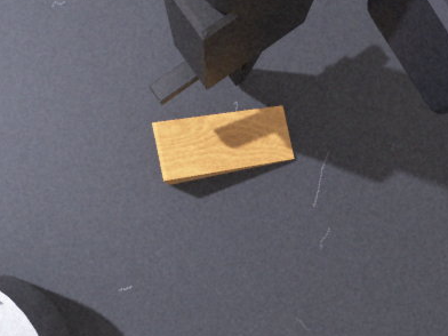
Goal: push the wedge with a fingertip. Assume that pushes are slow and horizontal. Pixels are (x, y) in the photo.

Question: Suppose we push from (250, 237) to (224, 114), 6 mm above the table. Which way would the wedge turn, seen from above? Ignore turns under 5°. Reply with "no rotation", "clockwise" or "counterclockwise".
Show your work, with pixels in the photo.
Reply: In the photo, it goes mostly up.
The center of mass is at (208, 146).
The push's line passes right of the center of mass.
Pushing up, right of the center of mass, turns it counterclockwise.
Answer: counterclockwise
